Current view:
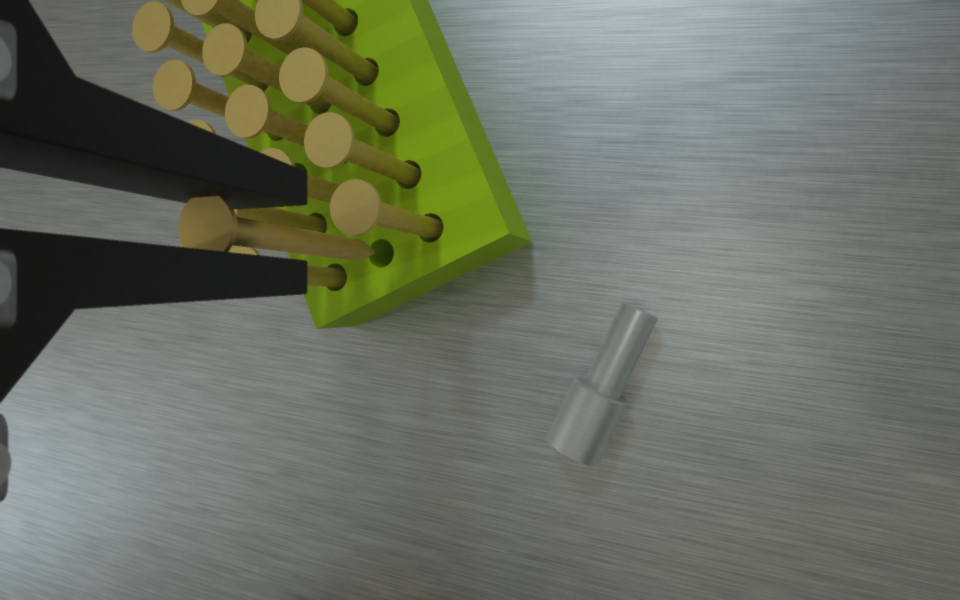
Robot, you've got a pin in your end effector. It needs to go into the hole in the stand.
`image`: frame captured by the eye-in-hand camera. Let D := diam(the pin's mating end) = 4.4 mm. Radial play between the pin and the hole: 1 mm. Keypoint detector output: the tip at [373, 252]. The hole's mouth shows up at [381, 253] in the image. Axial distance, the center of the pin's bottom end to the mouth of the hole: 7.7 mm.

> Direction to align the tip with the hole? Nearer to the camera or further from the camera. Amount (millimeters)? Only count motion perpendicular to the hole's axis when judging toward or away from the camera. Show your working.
Tip at [373, 252], hole at [381, 253]
Gap along the axis ≈ 7.7 mm
Pushed straight in, it lands at [390, 254]
Its miss has a component of 9.8 px nearer to the camera
Scale that way ≈ 3.95 px/mm
Offset = 9.8 / 3.95 = 2.5 mm
Answer: further, 2.5 mm
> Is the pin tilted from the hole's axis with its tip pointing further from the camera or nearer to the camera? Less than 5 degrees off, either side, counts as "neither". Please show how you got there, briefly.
If it were straight, the pin would be seen about 29° from end-on
It's seen about 29° from end-on
Its tail end leans 29 - 29 = 0°
Answer: neither
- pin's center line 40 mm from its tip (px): [247, 233]
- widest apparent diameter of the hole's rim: 28 px
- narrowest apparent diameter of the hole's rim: 25 px
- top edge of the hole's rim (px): [383, 239]
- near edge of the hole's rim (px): [393, 255]
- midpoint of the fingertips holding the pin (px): [262, 234]
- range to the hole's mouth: 14.8 cm
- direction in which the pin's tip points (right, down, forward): [0.33, 0.00, 0.94]
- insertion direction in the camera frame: [0.33, 0.00, 0.94]
